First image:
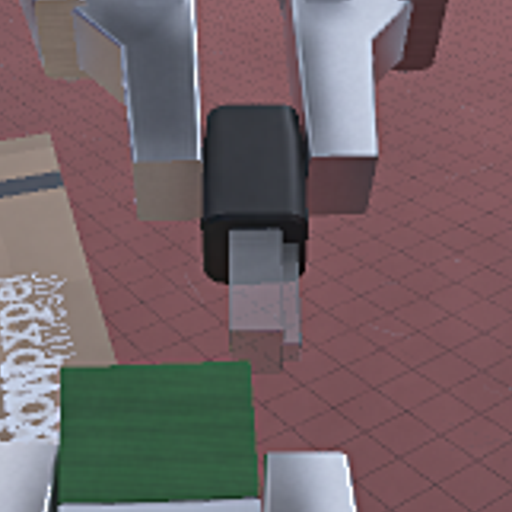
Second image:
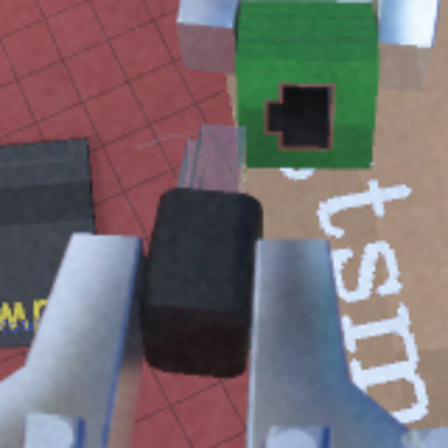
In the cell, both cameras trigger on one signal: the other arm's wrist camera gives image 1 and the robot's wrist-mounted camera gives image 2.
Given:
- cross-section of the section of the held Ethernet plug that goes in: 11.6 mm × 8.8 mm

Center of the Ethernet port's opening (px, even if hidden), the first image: [160, 403]
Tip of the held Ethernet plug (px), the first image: [256, 354]
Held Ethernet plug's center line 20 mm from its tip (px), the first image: [254, 222]
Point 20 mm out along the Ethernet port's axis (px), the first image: [157, 261]
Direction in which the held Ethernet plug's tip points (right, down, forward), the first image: [0.01, 0.76, -0.65]
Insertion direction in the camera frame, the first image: [0.06, 0.78, -0.63]
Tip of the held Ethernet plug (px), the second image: [224, 152]
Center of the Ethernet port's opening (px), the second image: [306, 117]
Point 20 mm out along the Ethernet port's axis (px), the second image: [306, 212]
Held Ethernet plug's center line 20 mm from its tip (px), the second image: [207, 256]
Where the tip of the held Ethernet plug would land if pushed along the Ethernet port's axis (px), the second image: [227, 122]
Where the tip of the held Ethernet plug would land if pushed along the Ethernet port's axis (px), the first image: [260, 404]
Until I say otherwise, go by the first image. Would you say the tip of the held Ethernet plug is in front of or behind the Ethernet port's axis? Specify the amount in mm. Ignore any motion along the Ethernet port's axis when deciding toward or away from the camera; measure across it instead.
1.4 mm behind
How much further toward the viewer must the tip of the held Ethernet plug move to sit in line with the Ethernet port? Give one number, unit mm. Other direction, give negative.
+1.4
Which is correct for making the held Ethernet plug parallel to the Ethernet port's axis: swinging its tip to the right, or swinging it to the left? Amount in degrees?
3 deg right
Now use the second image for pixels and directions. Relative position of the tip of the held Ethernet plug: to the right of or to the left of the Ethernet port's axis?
Left
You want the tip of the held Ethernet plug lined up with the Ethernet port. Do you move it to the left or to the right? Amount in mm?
12.0 mm right
